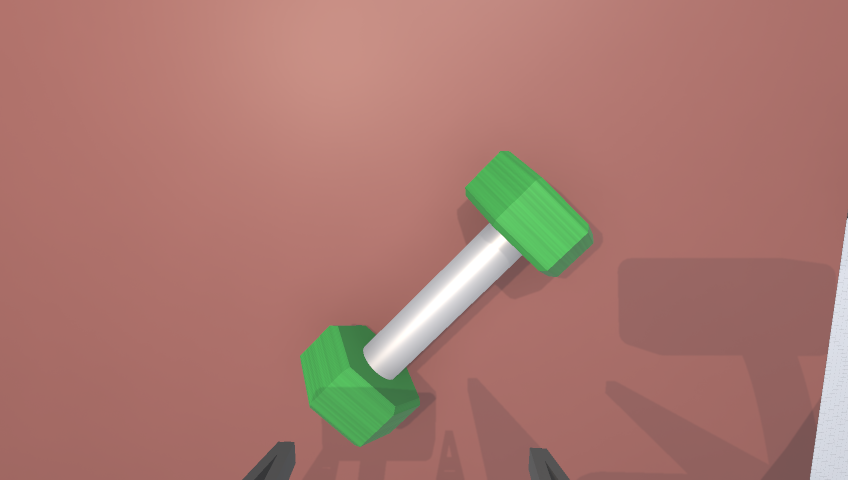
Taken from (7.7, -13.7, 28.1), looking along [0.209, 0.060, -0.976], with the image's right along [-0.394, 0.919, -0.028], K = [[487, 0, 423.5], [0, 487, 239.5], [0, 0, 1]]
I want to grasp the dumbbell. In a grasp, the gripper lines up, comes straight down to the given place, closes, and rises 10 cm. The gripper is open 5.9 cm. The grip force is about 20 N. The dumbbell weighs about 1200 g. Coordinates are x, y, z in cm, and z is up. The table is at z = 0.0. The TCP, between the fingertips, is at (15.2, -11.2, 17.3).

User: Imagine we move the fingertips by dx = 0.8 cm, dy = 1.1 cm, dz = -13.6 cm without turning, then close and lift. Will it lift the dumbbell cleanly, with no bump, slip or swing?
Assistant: No.
